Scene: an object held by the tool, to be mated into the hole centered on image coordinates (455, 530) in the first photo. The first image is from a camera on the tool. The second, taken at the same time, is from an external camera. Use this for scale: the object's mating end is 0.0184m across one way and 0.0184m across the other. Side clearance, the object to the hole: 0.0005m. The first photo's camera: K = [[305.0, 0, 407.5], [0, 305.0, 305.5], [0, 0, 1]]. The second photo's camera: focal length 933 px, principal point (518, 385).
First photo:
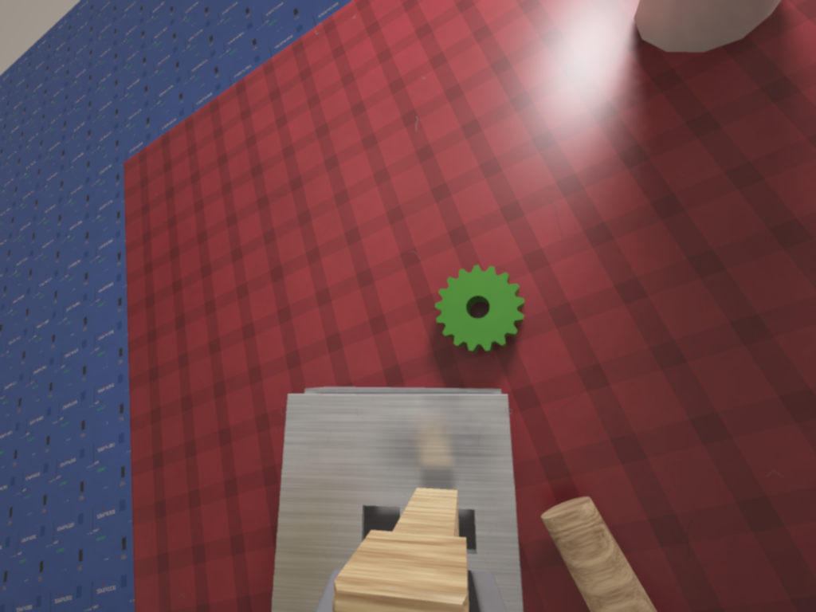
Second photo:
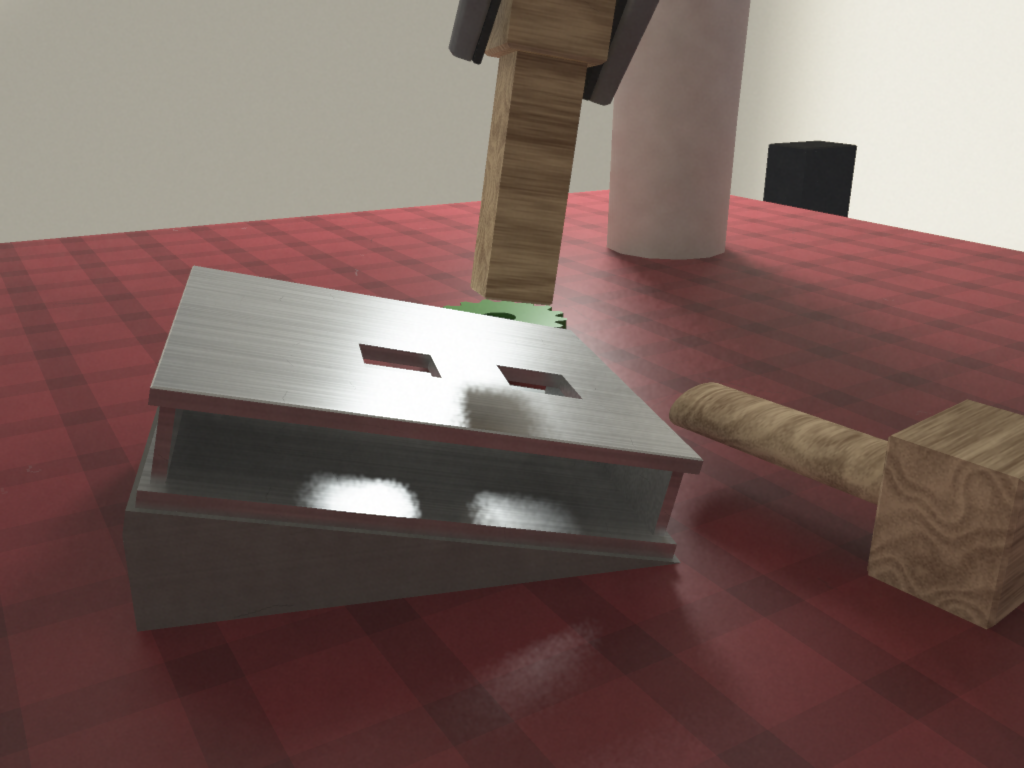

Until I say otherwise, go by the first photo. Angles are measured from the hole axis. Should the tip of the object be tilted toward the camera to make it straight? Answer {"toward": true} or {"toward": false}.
{"toward": true}

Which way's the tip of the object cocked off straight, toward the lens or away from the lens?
Away

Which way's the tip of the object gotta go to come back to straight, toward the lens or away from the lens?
Toward

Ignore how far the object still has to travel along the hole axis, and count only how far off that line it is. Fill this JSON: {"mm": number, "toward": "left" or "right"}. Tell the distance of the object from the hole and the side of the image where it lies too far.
{"mm": 8, "toward": "left"}

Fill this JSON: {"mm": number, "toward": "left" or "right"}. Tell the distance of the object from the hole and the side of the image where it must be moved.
{"mm": 8, "toward": "right"}

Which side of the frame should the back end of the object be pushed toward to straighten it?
Right

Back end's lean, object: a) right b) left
b

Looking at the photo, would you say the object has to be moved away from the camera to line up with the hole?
Yes

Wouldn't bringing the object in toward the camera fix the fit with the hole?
No

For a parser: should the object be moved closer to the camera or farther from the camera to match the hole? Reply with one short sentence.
It should be moved farther from the camera.
